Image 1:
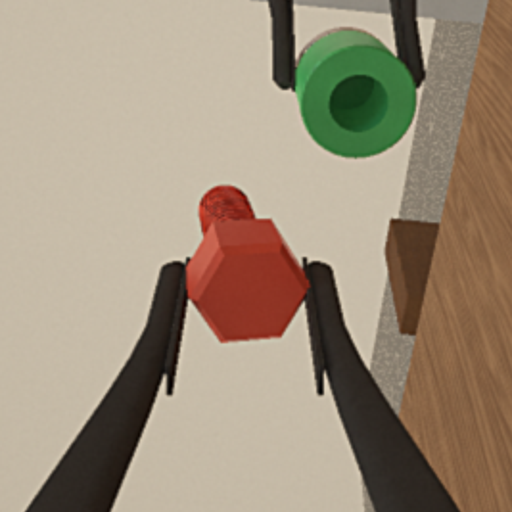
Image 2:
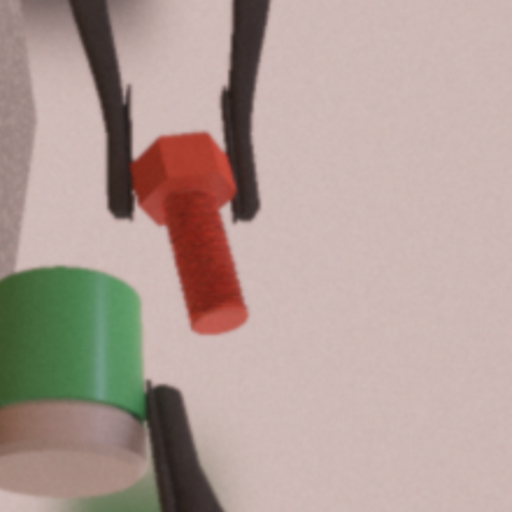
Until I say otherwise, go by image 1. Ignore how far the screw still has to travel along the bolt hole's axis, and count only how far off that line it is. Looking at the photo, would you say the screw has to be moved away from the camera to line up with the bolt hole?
No
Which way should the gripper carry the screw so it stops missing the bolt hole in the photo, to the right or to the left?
It should carry it to the right.
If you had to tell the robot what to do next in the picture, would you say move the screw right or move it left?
I'd say move it right.
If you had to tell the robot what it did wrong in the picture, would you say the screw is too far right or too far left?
I'd say it's too far left.
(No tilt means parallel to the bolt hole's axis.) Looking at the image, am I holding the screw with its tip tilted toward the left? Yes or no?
Yes
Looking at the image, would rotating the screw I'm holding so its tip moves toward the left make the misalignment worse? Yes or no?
Yes
